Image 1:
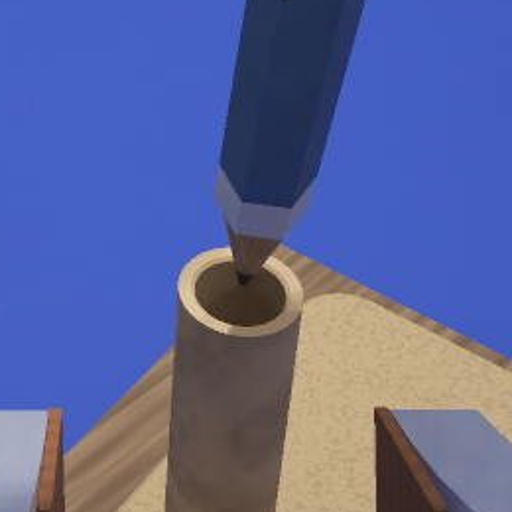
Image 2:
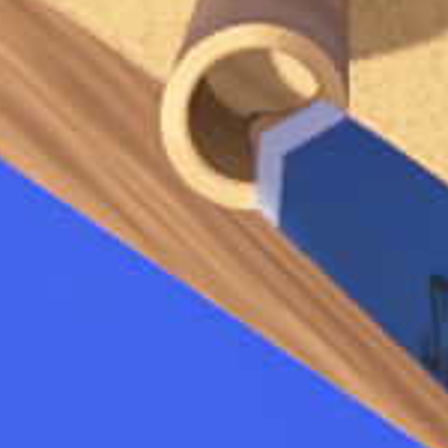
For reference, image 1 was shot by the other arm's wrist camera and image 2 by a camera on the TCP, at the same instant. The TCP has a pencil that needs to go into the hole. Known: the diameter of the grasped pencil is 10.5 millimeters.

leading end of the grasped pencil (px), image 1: [243, 282]
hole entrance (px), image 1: [240, 289]
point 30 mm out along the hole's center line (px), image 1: [259, 89]
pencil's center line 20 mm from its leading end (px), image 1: [263, 191]
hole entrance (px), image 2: [255, 117]
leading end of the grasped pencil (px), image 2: [254, 118]
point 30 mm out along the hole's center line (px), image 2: [236, 226]
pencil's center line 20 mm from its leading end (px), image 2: [324, 176]
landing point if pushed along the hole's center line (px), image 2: [255, 114]
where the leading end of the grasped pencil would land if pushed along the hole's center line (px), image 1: [242, 290]
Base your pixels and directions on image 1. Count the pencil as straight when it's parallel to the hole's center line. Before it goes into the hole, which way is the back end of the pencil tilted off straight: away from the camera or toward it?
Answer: The back end is tilted 17° toward the camera.
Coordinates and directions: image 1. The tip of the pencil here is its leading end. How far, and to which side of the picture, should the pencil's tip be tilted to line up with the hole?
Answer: 3° to the right
